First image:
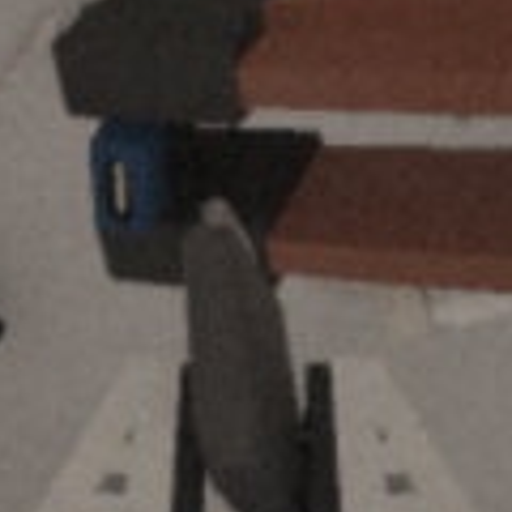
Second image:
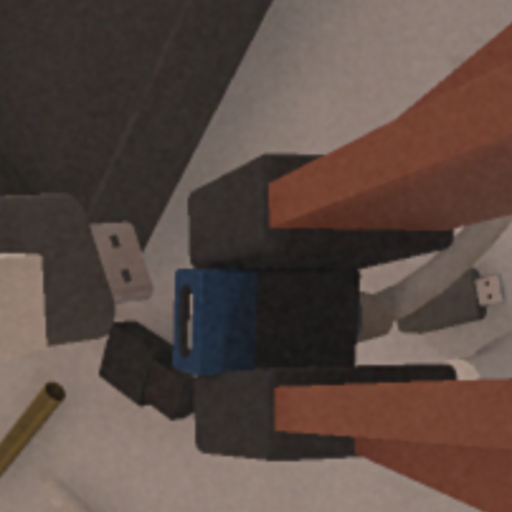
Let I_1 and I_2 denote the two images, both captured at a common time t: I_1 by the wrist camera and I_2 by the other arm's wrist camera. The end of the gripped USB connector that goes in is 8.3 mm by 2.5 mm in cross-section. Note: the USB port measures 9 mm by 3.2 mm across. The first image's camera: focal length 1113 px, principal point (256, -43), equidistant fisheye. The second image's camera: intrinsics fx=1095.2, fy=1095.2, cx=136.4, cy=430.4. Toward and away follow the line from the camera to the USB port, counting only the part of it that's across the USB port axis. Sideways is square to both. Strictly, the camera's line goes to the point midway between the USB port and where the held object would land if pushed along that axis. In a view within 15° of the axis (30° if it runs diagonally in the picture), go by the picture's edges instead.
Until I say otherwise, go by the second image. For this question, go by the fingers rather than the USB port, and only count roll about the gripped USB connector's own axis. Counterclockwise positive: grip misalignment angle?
+24°

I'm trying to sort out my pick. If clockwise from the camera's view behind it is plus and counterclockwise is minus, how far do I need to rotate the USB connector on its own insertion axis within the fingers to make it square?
24°

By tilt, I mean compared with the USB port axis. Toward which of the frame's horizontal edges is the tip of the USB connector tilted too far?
Toward the top edge

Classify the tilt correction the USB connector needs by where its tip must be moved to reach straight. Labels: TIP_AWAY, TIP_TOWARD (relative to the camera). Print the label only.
TIP_TOWARD

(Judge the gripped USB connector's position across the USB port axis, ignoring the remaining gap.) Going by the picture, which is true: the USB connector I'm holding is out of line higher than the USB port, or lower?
higher

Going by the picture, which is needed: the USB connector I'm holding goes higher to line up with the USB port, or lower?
lower

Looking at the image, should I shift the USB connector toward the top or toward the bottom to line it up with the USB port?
Shift it toward the bottom of the image.

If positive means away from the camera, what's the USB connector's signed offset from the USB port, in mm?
-16.8 mm

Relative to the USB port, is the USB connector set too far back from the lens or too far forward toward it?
Too far forward toward the lens, 16.8 mm.

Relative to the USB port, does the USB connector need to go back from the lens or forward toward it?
Back from the lens, 16.8 mm.

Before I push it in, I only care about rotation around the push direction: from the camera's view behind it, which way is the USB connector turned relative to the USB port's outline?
Counterclockwise

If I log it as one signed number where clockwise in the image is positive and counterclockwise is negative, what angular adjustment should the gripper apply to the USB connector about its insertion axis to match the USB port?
24°

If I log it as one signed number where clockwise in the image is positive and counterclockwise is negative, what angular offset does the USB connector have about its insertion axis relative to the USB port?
-24°
